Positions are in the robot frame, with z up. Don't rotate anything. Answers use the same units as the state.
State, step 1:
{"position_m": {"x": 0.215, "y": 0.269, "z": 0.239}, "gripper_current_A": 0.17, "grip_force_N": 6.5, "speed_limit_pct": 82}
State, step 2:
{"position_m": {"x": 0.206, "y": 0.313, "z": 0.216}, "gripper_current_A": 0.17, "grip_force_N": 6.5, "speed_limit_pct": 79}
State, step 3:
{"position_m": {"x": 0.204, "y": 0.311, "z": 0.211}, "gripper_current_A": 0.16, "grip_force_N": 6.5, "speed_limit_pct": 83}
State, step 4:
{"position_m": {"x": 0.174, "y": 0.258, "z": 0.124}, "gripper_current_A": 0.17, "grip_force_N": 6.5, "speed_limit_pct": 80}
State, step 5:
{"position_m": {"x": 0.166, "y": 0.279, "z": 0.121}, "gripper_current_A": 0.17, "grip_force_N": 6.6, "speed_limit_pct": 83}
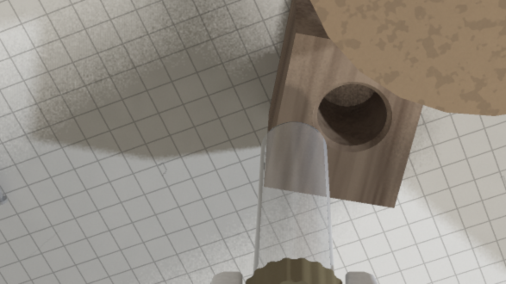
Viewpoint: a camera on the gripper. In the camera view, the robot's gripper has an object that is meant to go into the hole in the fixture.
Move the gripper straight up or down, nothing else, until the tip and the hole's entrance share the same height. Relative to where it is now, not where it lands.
{"x": 0.000, "y": 0.000, "z": -0.032}

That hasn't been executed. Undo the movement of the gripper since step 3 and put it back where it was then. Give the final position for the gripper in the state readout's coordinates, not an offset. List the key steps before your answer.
Now at {"x": 0.166, "y": 0.279, "z": 0.121}
Move by {"x": 0.038, "y": 0.032, "z": 0.090}
x: 0.166 + 0.038 = 0.204
y: 0.279 + 0.032 = 0.311
z: 0.121 + 0.090 = 0.211
So: {"x": 0.204, "y": 0.311, "z": 0.211}
